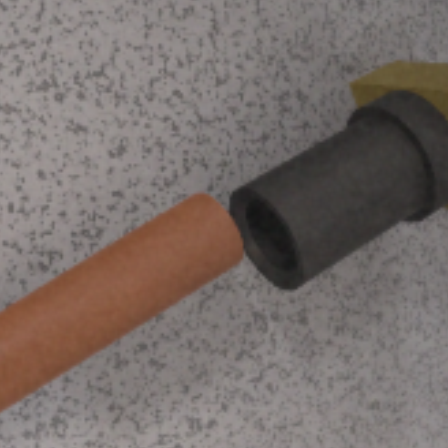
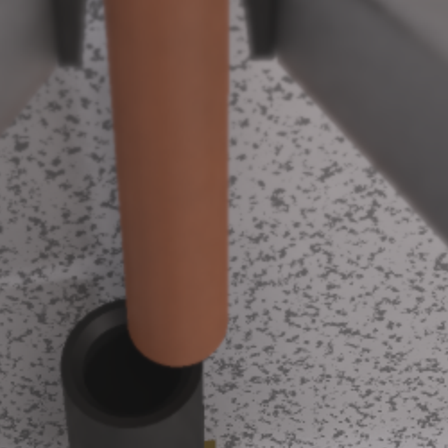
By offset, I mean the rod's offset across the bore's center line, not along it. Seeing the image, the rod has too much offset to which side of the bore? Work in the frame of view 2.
The right

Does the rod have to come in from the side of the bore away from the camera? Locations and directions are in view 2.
No

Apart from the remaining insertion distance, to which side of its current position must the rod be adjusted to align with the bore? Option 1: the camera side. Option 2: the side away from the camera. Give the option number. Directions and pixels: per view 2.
2

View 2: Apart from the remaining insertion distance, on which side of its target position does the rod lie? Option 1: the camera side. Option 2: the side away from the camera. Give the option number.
1
